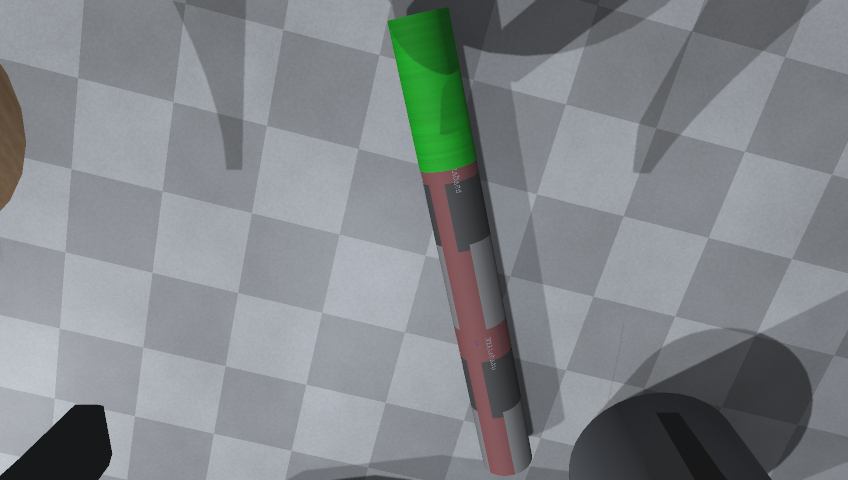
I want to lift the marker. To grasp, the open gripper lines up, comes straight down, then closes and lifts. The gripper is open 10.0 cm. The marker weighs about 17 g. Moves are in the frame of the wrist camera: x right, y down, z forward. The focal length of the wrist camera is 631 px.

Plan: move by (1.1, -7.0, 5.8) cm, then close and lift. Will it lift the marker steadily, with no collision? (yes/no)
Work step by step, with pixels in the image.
Open fingertips: (250, 116) and (612, 119)
Their height above the table: 0.5 cm
Way in: clear.
The fingers overlap it by 1.2 cm from their tips.
Width at the pads: 1.8 cm
Once gripped, the pads press on it head-on.
Weight: about 17 g
Center of mass: (467, 261), 4.2 cm horizontally from the middle of where it's gripped
The pads can hold that.
Answer: yes
